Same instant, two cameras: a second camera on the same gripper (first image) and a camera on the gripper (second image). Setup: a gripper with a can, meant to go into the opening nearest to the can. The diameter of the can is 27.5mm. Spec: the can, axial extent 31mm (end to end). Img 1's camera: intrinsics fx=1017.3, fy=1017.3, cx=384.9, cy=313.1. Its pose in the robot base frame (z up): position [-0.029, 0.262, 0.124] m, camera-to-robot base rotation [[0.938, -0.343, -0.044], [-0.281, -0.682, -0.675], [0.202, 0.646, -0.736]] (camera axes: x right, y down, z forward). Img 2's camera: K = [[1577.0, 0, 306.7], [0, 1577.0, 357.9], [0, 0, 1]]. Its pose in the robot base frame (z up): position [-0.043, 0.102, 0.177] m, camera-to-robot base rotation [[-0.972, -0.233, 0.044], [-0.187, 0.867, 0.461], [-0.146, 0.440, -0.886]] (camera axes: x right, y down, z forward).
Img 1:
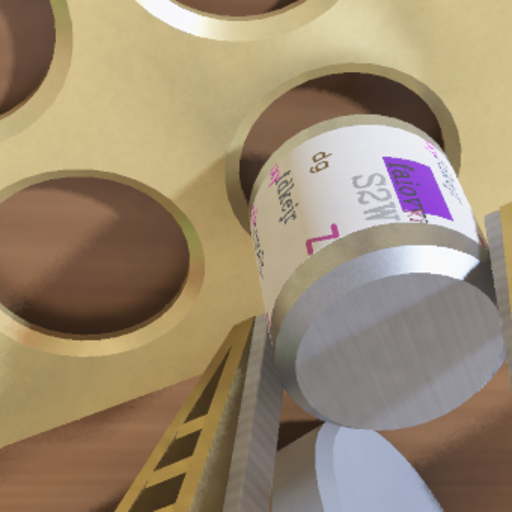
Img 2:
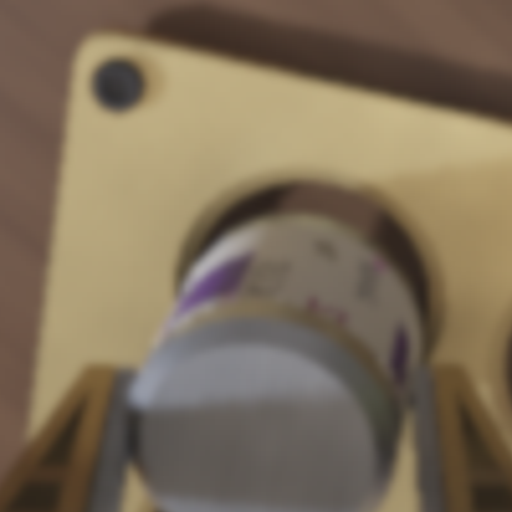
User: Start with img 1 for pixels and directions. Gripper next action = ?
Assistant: It's lined up and straight, so slide it straight in.
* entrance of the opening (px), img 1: (345, 172)
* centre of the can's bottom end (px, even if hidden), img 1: (351, 198)
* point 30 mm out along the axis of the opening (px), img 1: (390, 313)
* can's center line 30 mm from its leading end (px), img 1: (399, 350)
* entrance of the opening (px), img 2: (308, 297)
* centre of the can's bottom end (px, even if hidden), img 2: (303, 320)
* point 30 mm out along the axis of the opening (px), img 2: (266, 417)
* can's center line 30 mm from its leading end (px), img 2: (258, 447)
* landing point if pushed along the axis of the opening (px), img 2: (311, 298)
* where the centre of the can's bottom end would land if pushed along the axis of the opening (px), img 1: (343, 173)
